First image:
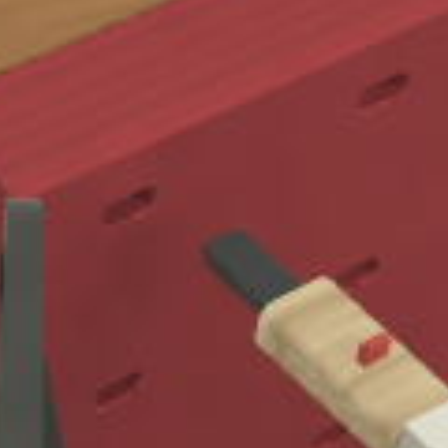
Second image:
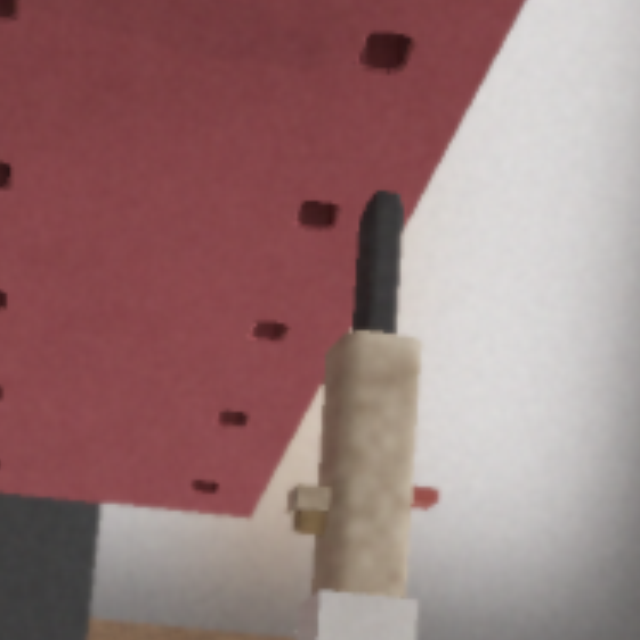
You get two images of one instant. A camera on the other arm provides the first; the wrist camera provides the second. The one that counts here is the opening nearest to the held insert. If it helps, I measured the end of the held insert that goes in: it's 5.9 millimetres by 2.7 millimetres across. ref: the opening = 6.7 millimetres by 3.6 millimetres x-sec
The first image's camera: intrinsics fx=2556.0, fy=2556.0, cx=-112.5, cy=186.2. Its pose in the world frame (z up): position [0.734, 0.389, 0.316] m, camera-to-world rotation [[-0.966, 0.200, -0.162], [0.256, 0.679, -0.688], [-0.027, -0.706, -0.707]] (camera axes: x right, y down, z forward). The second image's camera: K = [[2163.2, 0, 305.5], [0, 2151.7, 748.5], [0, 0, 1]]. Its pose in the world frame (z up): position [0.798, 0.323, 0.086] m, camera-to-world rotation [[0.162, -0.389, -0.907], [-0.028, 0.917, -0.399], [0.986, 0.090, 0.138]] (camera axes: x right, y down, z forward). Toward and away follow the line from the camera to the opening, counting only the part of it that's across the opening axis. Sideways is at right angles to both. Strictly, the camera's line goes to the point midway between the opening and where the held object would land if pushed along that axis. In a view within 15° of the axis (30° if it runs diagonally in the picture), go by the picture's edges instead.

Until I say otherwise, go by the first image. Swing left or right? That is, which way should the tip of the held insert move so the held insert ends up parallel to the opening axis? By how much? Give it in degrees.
Right, 3 deg
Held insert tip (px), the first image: (218, 242)
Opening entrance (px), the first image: (129, 208)
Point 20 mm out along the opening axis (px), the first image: (235, 321)
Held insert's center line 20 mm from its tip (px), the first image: (339, 353)
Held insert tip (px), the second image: (382, 200)
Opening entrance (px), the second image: (384, 53)
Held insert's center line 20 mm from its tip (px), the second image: (367, 437)
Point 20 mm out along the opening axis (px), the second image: (368, 289)
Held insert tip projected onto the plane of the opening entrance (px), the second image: (390, 79)
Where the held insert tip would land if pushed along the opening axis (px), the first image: (163, 184)

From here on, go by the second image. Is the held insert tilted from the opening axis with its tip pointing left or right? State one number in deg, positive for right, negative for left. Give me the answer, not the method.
0

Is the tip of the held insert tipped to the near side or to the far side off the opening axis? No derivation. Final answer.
Near side

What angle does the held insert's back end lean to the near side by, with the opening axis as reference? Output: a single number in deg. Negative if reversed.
-3
